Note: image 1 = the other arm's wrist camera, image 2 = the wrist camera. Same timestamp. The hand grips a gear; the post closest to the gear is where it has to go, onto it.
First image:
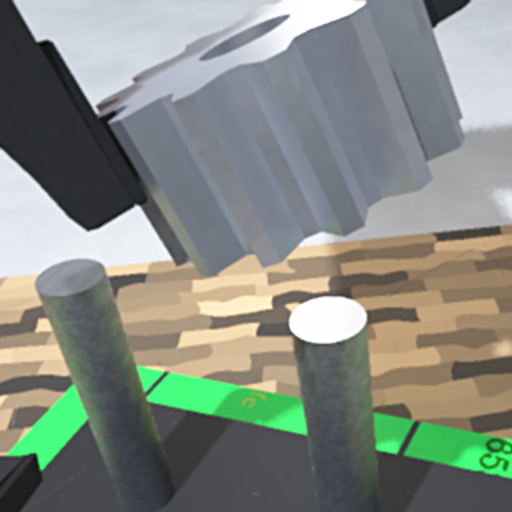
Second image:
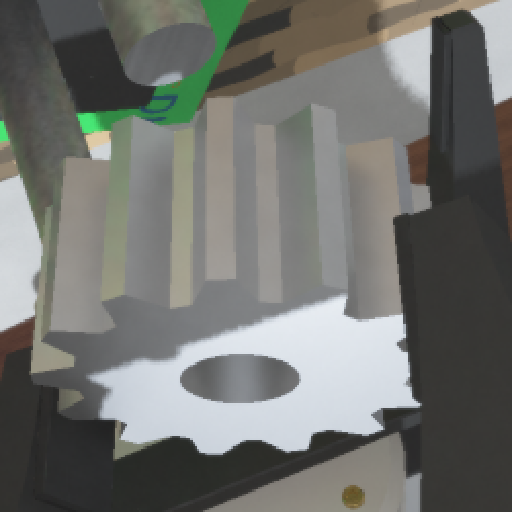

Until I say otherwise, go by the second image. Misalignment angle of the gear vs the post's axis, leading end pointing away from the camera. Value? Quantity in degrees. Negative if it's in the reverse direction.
9
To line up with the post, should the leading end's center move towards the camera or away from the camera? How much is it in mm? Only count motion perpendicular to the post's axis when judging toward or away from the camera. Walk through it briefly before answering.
The second image: leading end at (237, 215), post at (170, 55)
The first image: leading end at (314, 184), post at (328, 319)
Let g be the gap along the axis, d the offset away from the second image's camera, and s the offset to the right in the second image
s ≈ 0.2 mm
In the second image it looks 21.6 mm out along the axis: 0.83 g + 0.56 d = 21.6
In the first image it looks 20.1 mm out along the axis: 0.81 g - 0.58 d + 0.04 s = 20.1
Solving: g = 25.4 mm, d = 0.9 mm
Answer: 0.9 mm towards
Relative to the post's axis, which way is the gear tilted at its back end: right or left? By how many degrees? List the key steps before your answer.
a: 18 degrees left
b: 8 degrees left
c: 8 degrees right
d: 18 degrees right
Leading end at (237, 215)
20 mm back along its center line: (239, 361)
If it were straight, that would be at (296, 358)
The difference has a component of 53.2 px left
At about 8.59 px/mm, that's 53.2 / 8.59 = 6.2 mm
Its back end leans asin(6.2 / 20) = 18° that way, so its leading end points right
Answer: a
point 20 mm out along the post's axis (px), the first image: (316, 214)
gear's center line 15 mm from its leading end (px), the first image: (269, 89)
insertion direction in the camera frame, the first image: [0.05, 0.76, 0.65]
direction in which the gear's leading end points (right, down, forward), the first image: [0.38, 0.76, 0.53]
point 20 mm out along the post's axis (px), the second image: (220, 177)
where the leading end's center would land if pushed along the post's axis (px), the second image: (173, 58)
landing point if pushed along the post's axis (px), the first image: (330, 322)
